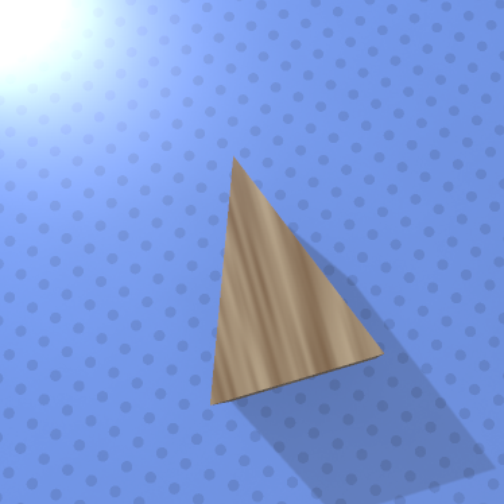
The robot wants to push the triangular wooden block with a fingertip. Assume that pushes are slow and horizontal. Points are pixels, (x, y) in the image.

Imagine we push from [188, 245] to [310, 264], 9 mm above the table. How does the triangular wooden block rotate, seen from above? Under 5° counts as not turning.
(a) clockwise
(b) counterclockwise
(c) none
a
